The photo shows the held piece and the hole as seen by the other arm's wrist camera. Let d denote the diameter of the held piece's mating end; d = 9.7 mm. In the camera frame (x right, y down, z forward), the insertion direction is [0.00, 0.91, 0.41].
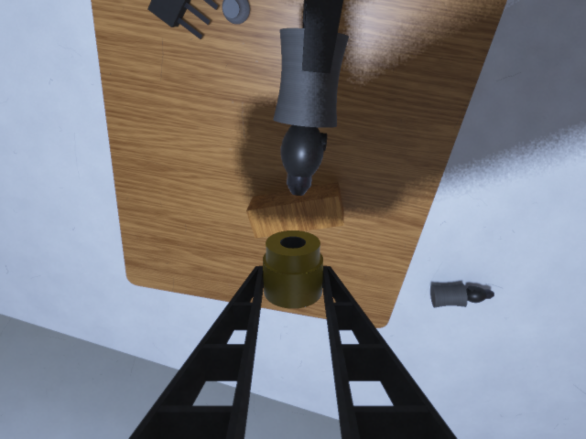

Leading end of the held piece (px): (297, 193)
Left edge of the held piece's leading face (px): (291, 193)
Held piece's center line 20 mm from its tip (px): (303, 142)
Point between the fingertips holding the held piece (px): (313, 72)
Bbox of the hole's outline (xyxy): [280, 236, 305, 248]
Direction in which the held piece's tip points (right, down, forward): [-0.09, 0.93, 0.36]
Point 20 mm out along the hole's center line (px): (293, 197)
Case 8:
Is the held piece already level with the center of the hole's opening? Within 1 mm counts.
No
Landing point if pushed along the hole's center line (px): (297, 240)
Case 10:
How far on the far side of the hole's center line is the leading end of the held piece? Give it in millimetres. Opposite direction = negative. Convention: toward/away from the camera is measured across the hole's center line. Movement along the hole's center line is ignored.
1.5
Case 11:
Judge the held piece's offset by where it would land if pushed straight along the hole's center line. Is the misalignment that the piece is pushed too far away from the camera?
Yes
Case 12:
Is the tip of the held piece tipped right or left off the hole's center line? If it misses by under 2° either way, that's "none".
Left
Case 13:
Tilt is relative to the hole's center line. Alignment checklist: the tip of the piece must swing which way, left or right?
right
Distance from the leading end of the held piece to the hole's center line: 2.3 mm
